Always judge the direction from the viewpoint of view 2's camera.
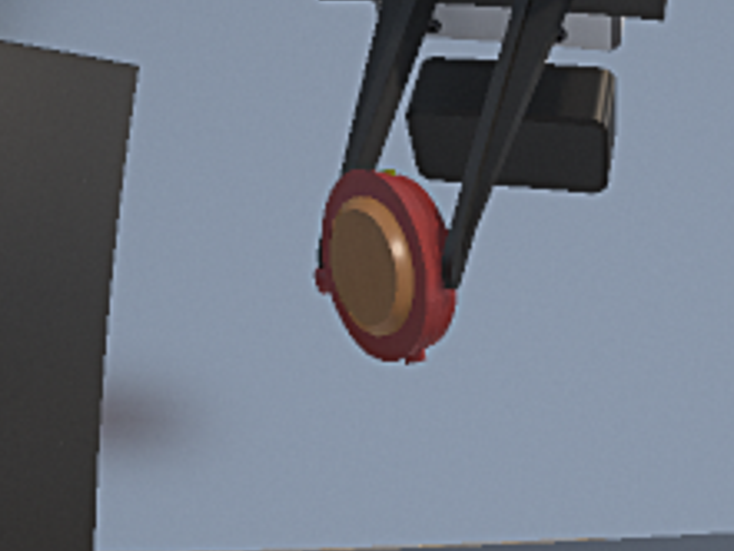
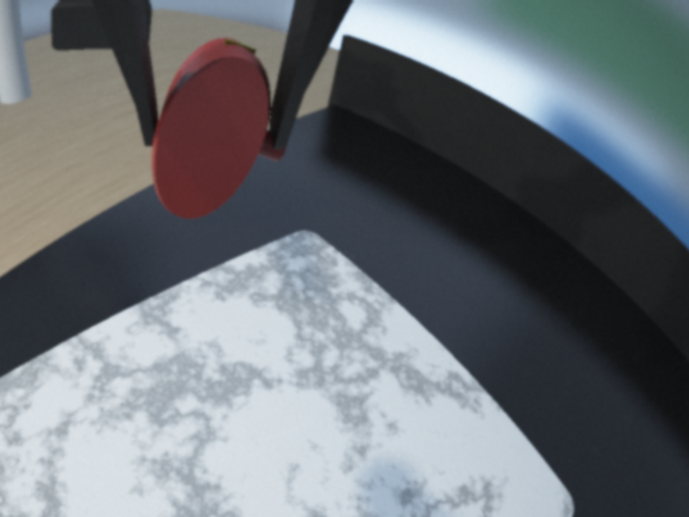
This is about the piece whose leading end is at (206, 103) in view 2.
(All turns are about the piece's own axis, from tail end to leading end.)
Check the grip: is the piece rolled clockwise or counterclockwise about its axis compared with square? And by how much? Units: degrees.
clockwise, 18.3°

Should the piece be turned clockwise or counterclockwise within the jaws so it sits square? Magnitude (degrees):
counterclockwise, 18.3°
